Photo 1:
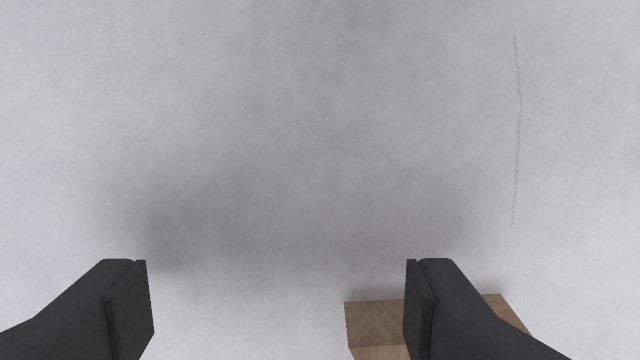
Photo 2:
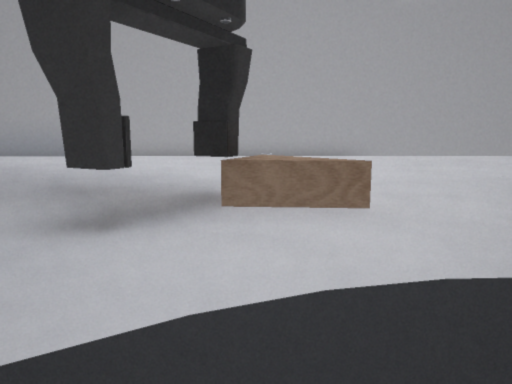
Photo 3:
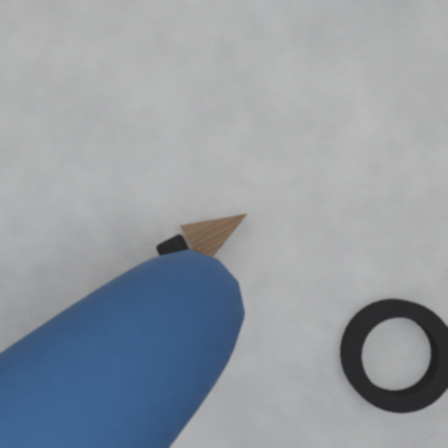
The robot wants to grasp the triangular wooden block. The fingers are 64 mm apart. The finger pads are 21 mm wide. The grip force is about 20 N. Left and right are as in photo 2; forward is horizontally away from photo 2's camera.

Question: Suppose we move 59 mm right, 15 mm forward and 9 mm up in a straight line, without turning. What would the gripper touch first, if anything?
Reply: Nothing
